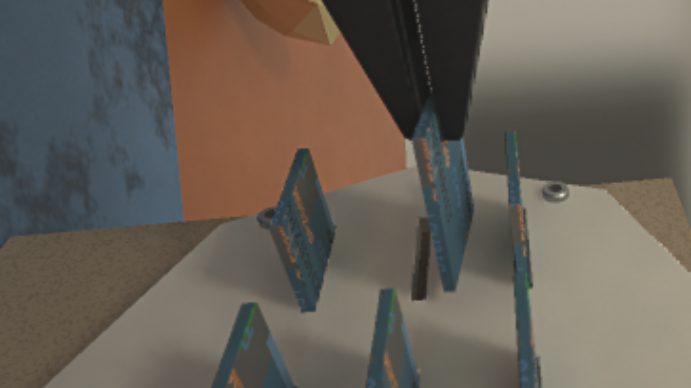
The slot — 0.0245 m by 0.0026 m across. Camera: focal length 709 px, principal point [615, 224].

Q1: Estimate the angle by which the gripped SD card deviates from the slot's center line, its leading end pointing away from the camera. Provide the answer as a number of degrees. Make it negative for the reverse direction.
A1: 0
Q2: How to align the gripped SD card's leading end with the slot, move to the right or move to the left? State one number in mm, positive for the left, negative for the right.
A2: 7
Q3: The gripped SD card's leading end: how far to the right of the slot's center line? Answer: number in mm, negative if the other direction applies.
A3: 7
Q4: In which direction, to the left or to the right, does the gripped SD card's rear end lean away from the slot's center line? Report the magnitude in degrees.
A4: 0 deg
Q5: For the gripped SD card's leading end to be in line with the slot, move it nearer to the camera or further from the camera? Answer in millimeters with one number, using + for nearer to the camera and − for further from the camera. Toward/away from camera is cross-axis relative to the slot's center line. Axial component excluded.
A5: -5
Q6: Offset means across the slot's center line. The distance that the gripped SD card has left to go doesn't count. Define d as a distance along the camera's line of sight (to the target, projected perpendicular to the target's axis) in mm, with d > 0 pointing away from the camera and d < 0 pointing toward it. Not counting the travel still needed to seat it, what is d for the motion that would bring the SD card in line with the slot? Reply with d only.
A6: 5
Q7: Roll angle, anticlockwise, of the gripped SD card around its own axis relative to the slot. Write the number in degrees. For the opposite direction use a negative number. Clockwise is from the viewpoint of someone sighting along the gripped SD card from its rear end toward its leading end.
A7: -8
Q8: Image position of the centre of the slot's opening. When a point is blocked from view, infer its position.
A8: [421, 255]
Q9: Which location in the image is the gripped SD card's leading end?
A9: [460, 248]
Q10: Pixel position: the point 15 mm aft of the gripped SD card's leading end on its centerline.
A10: [448, 184]
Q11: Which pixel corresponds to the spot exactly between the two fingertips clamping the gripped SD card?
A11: [438, 130]
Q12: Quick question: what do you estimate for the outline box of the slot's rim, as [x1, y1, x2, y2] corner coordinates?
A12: [410, 216, 431, 300]
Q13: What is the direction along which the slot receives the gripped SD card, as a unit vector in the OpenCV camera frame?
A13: [0.00, 0.78, 0.63]
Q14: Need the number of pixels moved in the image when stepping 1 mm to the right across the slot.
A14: 5.3
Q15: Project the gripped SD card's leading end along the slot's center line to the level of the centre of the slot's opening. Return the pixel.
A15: [462, 262]
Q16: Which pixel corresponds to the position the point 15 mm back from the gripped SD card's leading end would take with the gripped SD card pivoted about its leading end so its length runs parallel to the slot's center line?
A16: [448, 184]
